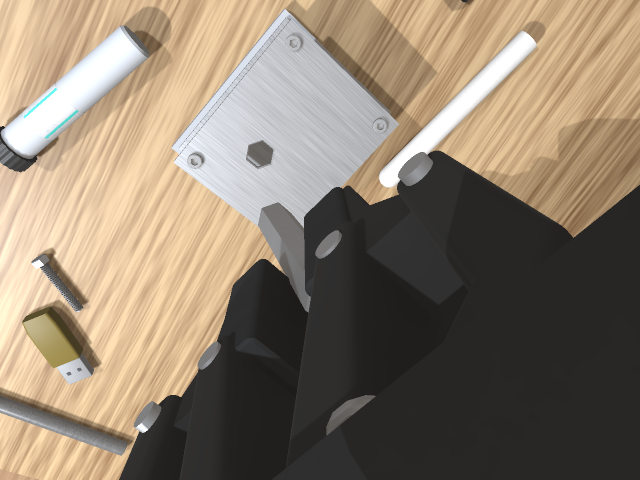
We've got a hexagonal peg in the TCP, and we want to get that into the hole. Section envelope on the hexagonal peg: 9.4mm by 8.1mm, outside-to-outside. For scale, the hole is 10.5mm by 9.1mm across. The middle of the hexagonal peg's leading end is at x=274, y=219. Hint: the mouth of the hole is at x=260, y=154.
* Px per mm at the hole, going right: 2.7
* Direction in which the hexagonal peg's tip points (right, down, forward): [-0.25, -0.29, 0.92]
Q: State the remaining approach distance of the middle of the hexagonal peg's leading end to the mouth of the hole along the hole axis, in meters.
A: Unclear when looking along the axis: probably 0.0500 to 0.0710 m. A side view would help.
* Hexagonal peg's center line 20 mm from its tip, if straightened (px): x=280, y=250
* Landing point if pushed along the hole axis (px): x=262, y=155
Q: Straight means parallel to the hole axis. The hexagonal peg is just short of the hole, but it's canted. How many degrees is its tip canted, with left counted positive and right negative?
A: +6°
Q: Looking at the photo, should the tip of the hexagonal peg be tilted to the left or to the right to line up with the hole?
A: To the right.
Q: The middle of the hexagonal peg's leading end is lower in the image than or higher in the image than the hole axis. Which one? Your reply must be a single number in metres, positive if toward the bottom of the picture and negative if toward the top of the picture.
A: 0.0003
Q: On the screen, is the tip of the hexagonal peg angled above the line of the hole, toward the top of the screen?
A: No
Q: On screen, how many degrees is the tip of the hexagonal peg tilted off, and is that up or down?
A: 6°, down
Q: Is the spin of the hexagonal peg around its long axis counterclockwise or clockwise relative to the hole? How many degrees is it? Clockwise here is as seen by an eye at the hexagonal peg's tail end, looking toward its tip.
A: 2° clockwise
